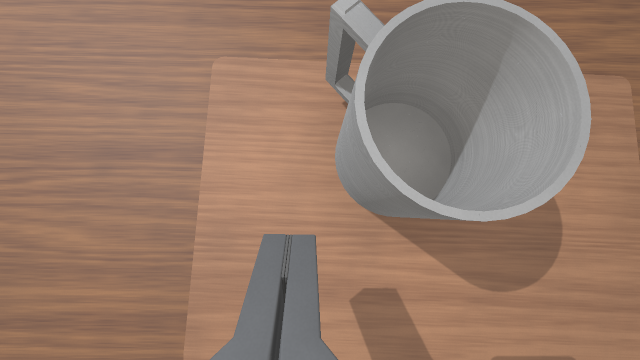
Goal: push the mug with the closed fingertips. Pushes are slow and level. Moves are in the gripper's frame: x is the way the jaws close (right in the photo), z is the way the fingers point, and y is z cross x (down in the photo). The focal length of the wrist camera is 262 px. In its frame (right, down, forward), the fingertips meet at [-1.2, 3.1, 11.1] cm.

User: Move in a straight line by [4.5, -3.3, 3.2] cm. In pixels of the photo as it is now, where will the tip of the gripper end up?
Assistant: [395, 148]

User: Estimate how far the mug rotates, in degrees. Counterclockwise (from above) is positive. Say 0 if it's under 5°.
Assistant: 0
